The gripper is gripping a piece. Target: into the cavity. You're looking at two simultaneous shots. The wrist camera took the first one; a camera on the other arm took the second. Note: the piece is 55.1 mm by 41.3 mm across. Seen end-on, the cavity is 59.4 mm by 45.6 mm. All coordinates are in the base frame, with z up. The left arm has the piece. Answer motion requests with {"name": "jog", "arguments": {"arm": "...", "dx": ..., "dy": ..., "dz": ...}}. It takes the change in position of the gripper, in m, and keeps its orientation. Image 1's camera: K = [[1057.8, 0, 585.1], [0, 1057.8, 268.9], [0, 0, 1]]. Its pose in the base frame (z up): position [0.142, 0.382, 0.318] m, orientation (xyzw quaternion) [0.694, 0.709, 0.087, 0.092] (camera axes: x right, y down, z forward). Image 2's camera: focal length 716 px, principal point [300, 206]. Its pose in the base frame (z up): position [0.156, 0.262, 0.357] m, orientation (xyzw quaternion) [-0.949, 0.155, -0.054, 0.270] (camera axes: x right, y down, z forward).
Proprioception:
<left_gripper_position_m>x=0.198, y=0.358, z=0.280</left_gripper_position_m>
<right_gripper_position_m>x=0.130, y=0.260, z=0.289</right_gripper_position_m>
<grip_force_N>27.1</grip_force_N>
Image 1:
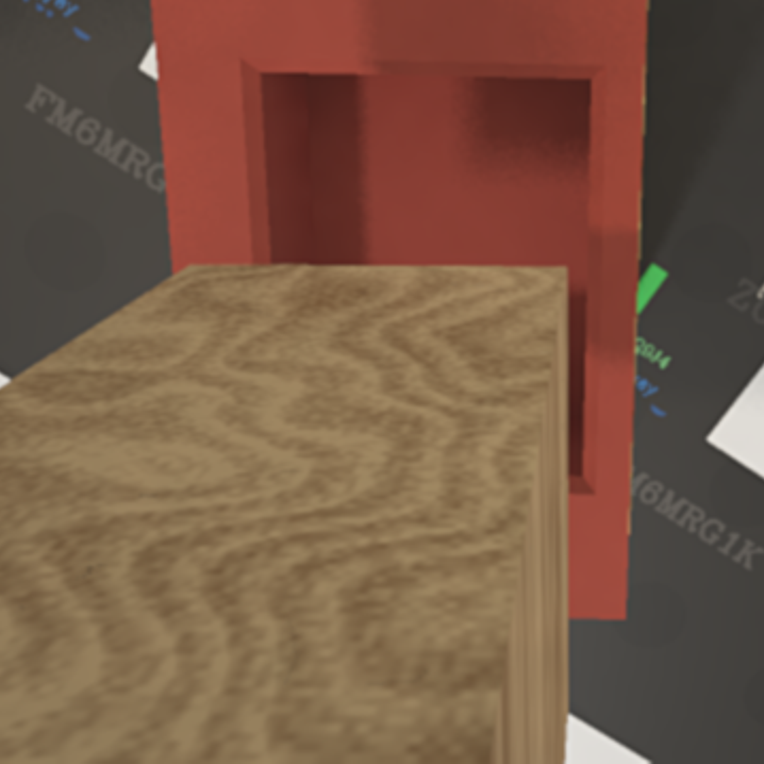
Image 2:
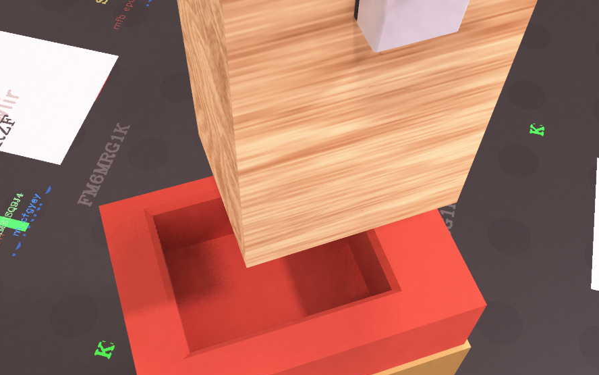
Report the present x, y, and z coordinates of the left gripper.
x=0.198, y=0.358, z=0.280
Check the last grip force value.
27.1 N
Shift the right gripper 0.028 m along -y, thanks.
{"name": "jog", "arguments": {"arm": "right", "dx": 0.000, "dy": -0.028, "dz": 0.000}}
